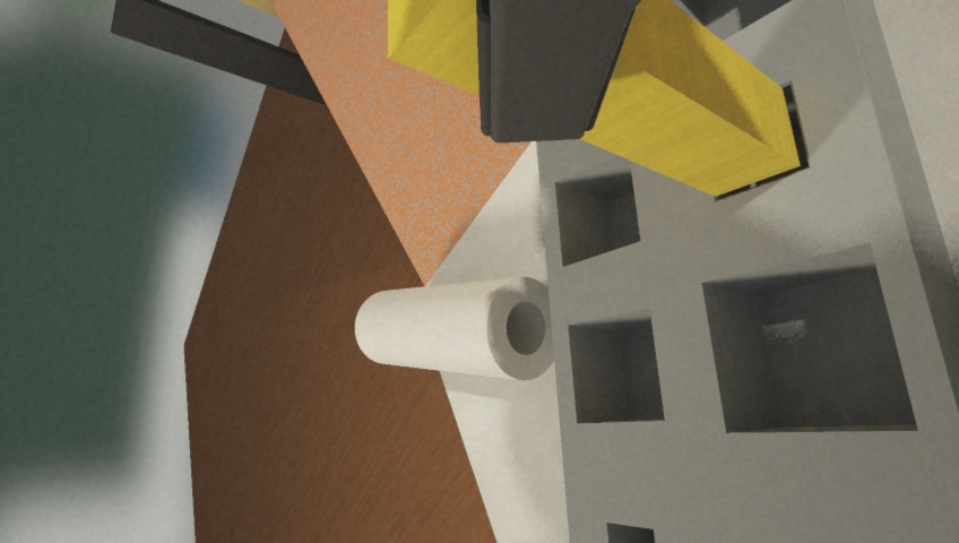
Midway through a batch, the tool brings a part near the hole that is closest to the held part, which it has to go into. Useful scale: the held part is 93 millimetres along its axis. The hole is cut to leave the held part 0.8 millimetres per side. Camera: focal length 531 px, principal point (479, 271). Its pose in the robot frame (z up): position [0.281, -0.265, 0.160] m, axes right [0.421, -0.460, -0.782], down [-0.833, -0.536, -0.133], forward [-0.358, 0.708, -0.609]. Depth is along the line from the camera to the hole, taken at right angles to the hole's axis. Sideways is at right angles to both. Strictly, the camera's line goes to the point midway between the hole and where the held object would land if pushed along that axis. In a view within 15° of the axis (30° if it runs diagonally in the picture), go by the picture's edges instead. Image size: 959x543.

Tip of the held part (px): (747, 144)
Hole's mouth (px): (751, 143)
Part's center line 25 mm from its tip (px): (692, 112)
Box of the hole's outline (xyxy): [703, 83, 808, 199]
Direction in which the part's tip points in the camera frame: [0.78, 0.13, 0.61]
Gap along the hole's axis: 0.1 cm
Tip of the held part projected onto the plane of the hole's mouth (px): (749, 145)
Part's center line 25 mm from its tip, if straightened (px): (692, 111)

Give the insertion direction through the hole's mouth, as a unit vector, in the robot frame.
[0.00, 0.00, -1.00]

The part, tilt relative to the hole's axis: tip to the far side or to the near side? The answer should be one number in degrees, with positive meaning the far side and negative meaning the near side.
+0.1

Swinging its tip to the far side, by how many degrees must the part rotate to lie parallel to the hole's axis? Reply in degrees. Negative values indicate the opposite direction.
-0.1

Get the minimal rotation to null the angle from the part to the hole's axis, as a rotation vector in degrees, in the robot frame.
[0, 0, 0]

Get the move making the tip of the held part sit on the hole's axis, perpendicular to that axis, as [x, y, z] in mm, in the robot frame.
[0.6, -0.1, 0.0]

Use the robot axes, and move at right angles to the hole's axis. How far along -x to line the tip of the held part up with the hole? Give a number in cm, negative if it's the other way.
-0.1

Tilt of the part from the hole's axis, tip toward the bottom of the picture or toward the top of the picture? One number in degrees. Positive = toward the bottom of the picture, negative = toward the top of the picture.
-0.1

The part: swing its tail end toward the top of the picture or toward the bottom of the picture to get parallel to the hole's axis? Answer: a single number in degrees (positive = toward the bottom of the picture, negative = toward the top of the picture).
-0.1
